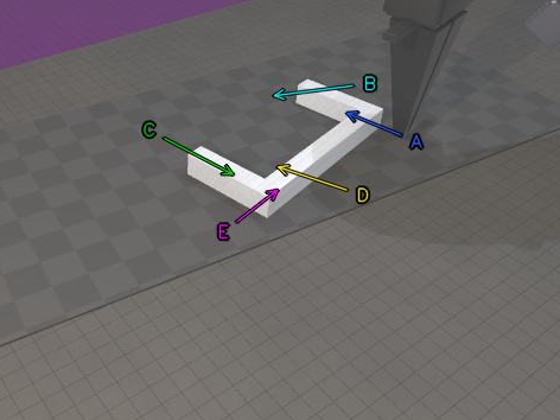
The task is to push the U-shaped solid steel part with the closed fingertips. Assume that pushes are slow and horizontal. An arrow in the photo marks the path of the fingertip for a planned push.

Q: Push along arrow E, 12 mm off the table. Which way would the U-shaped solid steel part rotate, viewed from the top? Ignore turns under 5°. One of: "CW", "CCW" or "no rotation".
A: no rotation
